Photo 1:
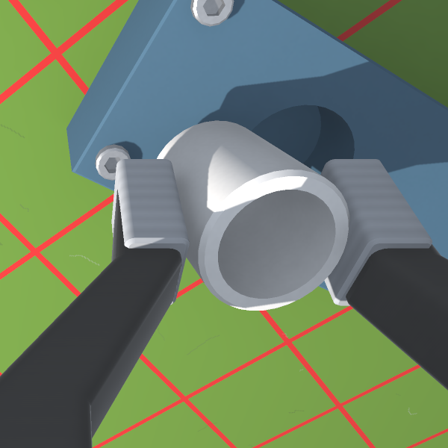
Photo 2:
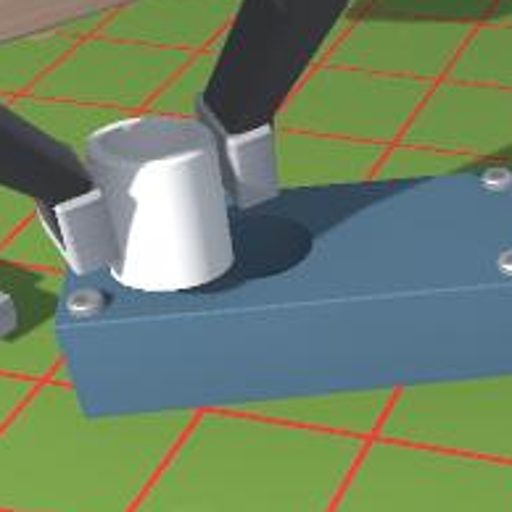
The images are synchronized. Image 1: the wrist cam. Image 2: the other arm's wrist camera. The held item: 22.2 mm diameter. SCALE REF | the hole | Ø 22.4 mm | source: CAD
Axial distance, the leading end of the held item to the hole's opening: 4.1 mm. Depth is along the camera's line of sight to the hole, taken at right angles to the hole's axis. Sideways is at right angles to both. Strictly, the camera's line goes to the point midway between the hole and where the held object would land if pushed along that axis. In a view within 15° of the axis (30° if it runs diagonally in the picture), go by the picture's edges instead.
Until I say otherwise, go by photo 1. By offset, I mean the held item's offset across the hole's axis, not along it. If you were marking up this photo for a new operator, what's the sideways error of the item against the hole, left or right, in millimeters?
Left, 14 mm
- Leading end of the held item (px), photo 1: (208, 180)
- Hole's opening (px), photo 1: (293, 162)
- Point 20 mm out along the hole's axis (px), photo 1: (348, 217)
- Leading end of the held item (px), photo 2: (172, 262)
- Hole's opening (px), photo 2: (255, 246)
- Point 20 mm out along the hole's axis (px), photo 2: (235, 156)
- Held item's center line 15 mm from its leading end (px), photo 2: (158, 188)
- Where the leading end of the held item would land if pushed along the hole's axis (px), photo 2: (177, 280)
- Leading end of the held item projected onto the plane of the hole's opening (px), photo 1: (202, 170)

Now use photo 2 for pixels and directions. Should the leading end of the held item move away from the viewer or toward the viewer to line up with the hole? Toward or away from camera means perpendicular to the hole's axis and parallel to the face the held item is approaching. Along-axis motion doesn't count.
Away

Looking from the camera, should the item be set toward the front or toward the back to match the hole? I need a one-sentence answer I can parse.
It should be set toward the back.
